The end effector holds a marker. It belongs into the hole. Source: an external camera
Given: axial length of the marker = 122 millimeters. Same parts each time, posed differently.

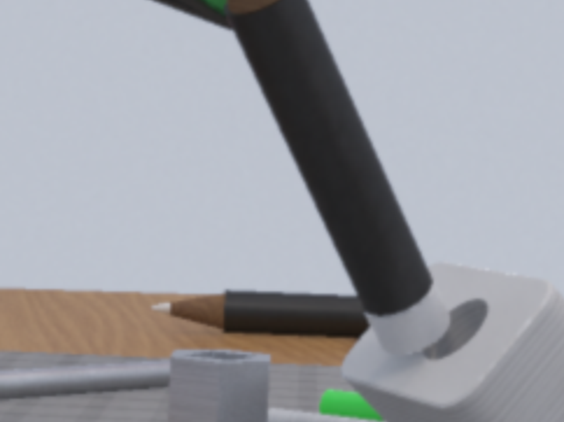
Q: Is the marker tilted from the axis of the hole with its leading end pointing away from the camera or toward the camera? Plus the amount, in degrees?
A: 7° away

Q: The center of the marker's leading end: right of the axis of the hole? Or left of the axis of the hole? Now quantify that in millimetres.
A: 7 mm left

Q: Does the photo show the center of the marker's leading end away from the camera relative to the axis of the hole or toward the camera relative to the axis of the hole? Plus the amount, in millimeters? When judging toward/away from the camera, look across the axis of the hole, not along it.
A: 7 mm away

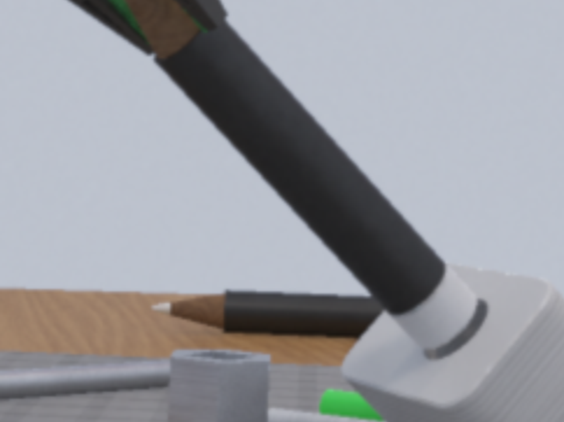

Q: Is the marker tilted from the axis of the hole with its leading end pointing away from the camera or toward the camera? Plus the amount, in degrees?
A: 0°

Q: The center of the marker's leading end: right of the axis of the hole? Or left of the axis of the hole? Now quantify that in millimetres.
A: 0 mm

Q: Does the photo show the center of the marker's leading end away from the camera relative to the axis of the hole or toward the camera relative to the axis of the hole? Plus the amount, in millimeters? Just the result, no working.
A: 0 mm
